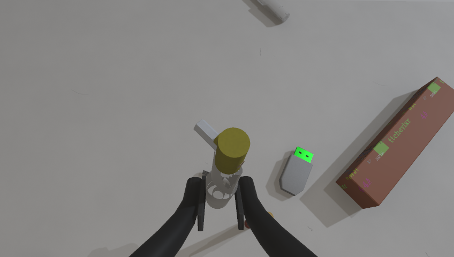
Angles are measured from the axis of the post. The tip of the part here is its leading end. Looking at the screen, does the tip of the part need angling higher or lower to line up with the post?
Higher
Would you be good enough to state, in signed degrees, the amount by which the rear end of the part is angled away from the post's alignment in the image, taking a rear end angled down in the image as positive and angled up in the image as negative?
-4°
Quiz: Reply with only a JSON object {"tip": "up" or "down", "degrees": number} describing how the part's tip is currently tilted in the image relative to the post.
{"tip": "down", "degrees": 4}
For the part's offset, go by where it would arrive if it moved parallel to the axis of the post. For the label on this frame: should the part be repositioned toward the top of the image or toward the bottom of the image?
Bottom
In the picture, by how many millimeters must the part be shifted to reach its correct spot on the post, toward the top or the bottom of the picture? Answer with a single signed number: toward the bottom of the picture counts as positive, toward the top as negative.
+7.9 mm
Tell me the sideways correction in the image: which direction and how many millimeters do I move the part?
Right, 28.1 mm
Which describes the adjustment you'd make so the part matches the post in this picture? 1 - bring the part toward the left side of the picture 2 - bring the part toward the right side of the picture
2
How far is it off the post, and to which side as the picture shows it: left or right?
28.1 mm to the left
